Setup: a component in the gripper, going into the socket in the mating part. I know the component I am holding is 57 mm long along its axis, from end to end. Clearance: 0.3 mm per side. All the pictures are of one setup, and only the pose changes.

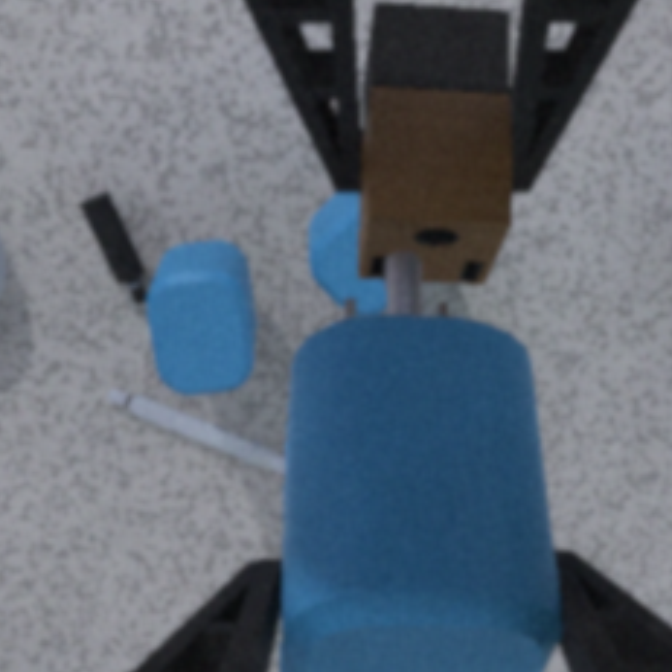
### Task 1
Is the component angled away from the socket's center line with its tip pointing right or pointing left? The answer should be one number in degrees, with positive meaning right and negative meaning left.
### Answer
-2.8
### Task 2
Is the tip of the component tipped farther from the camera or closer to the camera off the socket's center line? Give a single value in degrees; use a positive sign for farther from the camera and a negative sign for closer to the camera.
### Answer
18.8
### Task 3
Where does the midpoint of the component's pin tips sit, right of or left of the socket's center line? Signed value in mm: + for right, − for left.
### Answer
-4.3

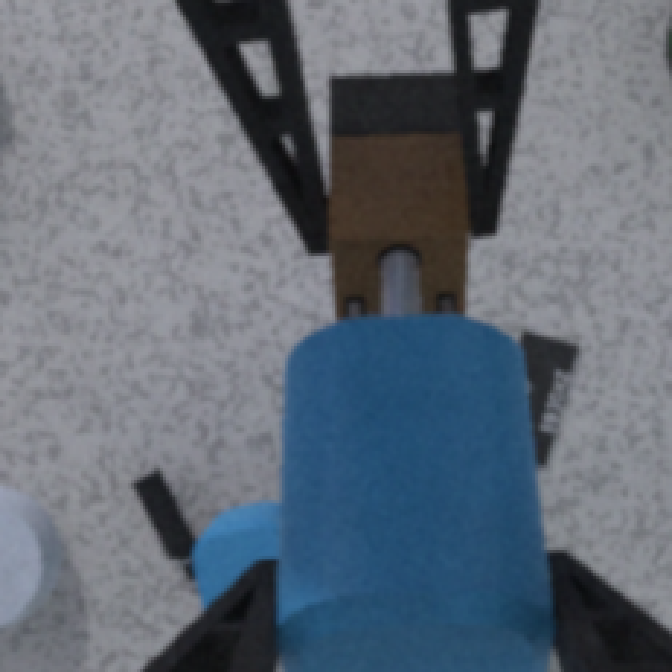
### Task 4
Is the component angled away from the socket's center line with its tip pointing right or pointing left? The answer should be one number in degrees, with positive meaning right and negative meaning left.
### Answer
0.0
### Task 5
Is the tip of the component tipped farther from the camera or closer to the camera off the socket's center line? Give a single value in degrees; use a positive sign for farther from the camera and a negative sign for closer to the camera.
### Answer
0.0
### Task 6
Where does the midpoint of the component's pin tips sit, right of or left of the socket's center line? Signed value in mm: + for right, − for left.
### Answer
0.0

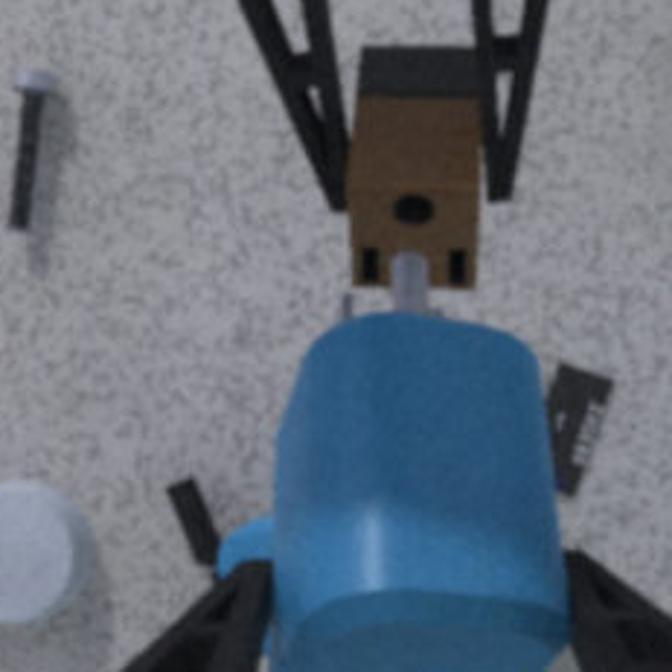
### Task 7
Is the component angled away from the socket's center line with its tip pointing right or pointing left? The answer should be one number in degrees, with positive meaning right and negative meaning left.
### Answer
-4.4
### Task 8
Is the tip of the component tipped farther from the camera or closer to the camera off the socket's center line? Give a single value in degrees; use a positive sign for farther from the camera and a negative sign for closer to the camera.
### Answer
-3.4
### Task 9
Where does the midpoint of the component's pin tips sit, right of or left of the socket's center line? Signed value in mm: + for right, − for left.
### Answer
-1.9

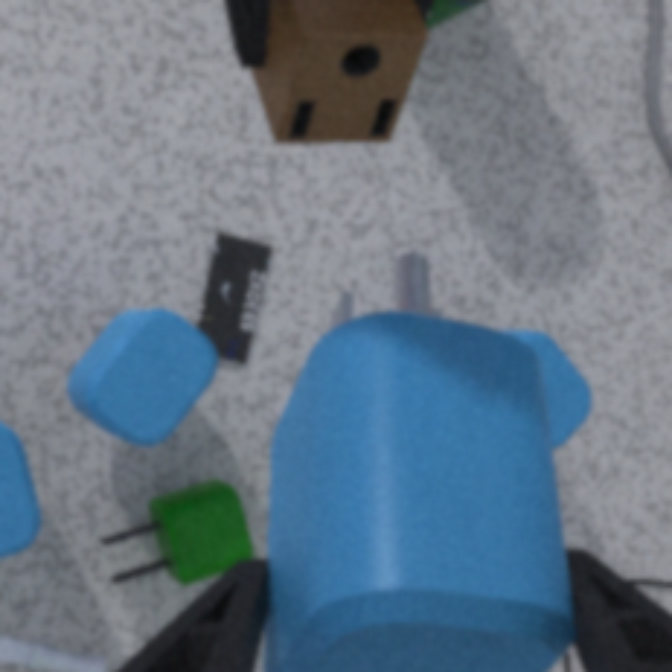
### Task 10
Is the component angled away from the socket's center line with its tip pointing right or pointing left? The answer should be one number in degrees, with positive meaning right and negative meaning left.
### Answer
13.9
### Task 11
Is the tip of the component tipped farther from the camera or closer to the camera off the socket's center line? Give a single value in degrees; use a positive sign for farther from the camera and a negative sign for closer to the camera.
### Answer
7.4
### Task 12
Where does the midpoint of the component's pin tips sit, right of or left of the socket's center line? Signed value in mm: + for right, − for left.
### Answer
-3.9

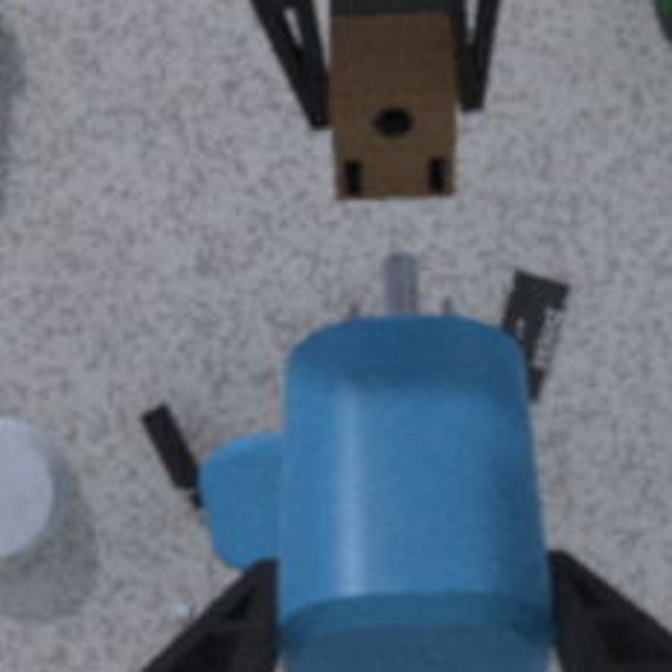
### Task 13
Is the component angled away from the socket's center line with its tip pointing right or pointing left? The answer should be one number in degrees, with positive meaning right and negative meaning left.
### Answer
0.0
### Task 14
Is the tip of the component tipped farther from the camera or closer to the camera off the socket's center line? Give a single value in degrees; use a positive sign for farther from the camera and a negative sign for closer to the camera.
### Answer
0.0
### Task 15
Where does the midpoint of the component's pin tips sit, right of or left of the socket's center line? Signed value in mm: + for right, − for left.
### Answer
0.0

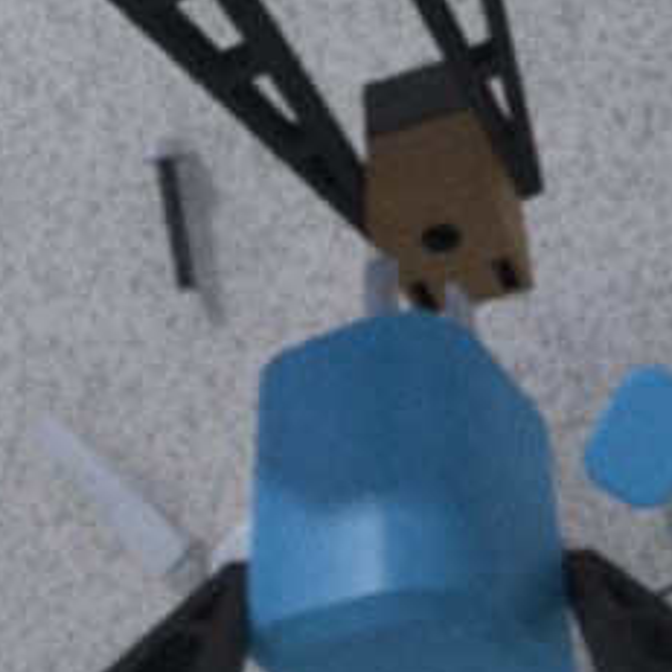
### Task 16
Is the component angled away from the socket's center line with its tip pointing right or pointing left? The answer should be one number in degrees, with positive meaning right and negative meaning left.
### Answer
0.8
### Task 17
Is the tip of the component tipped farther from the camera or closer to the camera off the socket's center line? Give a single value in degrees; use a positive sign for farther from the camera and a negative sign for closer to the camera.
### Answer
-0.2
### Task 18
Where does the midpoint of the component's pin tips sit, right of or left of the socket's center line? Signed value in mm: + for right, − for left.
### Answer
-7.6
